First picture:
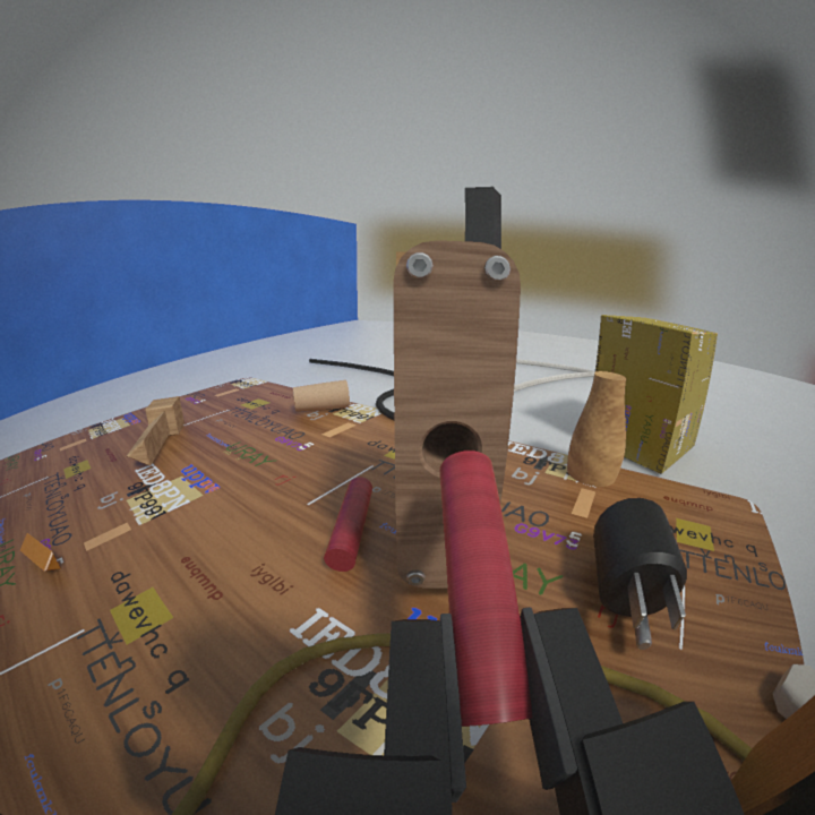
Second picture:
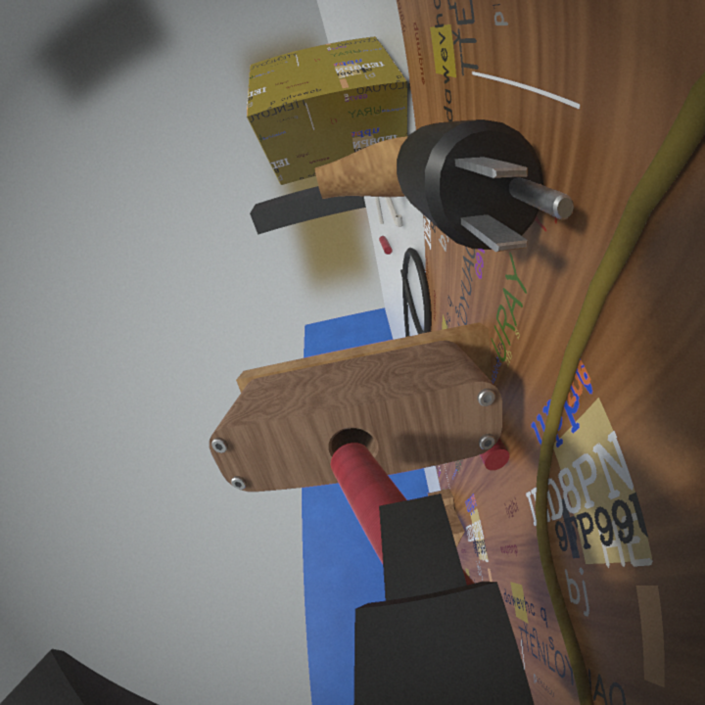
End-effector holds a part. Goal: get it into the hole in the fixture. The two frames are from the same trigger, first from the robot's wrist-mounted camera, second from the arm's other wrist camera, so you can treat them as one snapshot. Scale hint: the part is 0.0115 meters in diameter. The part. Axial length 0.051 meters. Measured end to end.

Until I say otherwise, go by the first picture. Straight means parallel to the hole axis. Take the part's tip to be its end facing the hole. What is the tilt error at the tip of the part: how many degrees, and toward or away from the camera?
20° toward the camera
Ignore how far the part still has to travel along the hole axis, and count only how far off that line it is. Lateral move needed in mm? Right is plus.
-2 mm
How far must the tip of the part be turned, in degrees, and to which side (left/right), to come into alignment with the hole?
5 degrees, left
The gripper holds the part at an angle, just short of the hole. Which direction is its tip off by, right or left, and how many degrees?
Right, 5 degrees
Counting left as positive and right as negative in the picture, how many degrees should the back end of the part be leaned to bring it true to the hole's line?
-5°
